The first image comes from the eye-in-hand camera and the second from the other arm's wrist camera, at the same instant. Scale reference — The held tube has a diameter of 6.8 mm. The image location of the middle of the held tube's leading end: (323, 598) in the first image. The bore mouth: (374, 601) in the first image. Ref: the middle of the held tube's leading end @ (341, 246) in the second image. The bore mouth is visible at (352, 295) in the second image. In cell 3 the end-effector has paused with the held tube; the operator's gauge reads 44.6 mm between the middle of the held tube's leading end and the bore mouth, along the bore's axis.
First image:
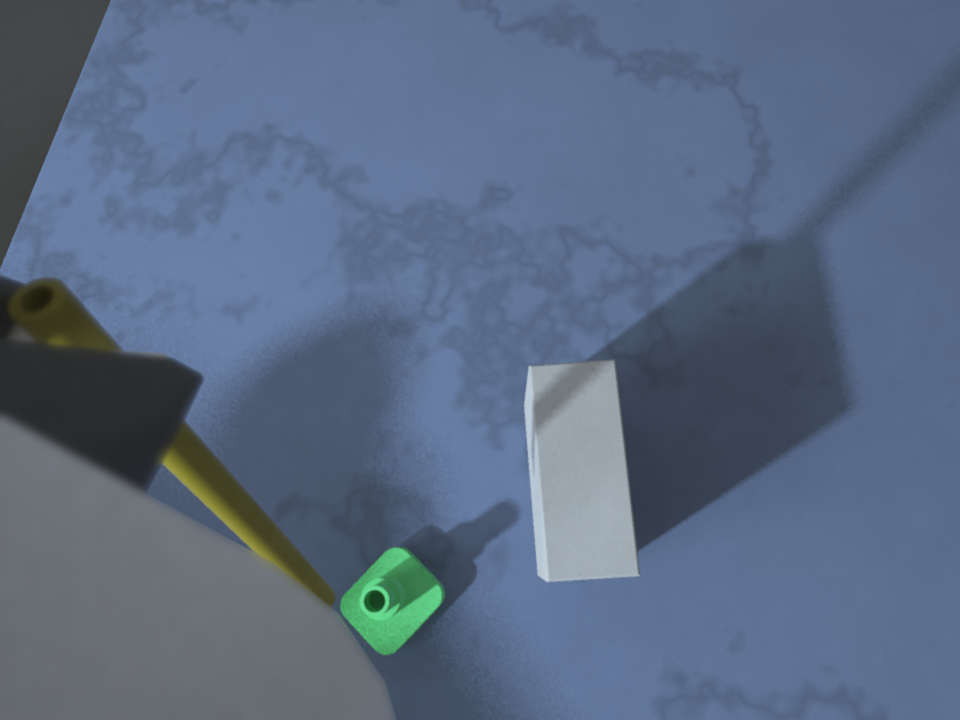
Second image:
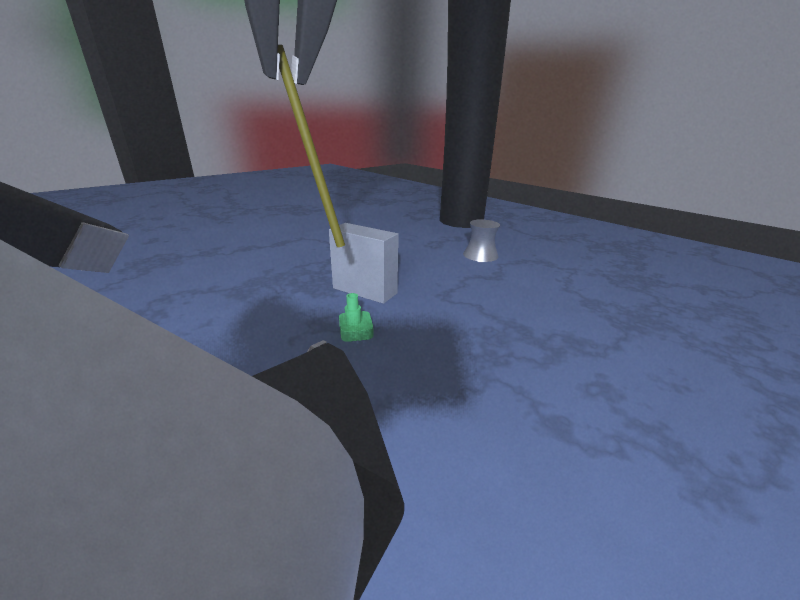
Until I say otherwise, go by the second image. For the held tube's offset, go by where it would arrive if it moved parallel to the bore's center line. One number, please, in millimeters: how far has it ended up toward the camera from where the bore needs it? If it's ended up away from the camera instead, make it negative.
+2.4 mm
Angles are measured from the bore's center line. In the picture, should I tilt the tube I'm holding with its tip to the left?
Yes
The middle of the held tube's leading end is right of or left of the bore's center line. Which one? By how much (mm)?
Left, 6.8 mm
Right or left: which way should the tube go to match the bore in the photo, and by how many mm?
Right, 6.8 mm
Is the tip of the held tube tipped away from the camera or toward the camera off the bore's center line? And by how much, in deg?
Toward, 11°
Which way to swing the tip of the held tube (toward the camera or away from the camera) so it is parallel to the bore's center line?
Away
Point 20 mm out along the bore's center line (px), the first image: (362, 605)
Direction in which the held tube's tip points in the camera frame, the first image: [0.07, 0.53, 0.84]
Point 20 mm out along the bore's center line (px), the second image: (351, 273)
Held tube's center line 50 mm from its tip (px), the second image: (319, 179)
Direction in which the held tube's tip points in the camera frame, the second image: [0.25, 0.91, 0.33]
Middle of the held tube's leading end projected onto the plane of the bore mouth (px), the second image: (343, 297)
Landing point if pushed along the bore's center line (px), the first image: (355, 590)
